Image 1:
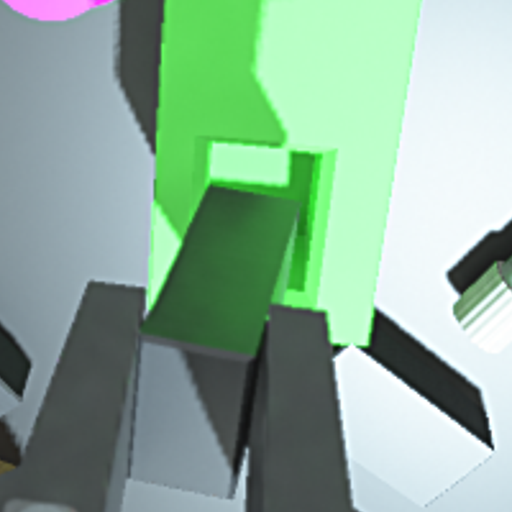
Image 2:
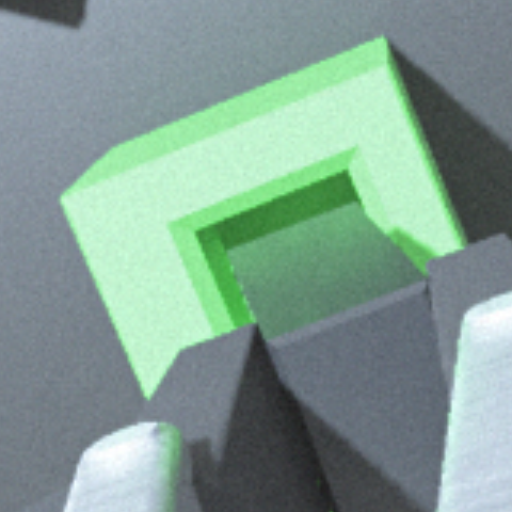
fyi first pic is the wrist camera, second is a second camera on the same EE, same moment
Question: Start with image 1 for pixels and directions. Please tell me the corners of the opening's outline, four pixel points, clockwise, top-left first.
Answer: (207, 148), (323, 158), (305, 298), (197, 289)

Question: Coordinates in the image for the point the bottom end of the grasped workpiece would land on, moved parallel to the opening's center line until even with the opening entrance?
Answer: (248, 225)

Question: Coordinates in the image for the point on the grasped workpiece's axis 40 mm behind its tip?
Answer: (192, 405)

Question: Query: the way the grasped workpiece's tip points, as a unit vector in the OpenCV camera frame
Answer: [0.12, -0.44, 0.89]

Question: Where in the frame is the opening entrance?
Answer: (258, 226)

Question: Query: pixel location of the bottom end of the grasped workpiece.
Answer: (246, 255)

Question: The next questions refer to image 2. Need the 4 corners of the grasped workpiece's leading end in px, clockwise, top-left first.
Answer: (233, 253), (350, 208), (418, 394), (304, 438)

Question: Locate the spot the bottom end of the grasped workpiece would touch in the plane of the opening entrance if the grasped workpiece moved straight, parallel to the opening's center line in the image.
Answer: (329, 308)

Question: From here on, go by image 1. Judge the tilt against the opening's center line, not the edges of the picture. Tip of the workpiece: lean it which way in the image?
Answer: Left

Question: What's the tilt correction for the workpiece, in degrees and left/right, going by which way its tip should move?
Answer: 7° left

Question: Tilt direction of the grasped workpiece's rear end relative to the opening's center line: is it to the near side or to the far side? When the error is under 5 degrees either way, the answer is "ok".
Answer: ok

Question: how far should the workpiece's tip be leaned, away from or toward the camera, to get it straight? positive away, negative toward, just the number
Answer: -4°

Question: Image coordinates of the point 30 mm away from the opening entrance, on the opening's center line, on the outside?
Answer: (250, 337)

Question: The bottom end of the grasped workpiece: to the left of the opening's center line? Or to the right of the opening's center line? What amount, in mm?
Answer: Left, 1.5 mm

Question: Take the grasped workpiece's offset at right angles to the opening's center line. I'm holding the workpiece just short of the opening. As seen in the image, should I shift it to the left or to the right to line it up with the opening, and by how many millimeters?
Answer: To the right, 1.5 mm

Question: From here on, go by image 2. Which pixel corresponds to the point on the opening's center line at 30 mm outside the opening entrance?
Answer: (307, 378)

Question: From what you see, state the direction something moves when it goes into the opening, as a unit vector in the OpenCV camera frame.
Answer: [0.04, -0.18, 0.98]

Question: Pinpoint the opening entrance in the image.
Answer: (316, 314)

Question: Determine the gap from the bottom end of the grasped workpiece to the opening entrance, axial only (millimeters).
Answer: 8.9 mm

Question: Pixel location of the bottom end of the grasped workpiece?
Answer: (327, 324)
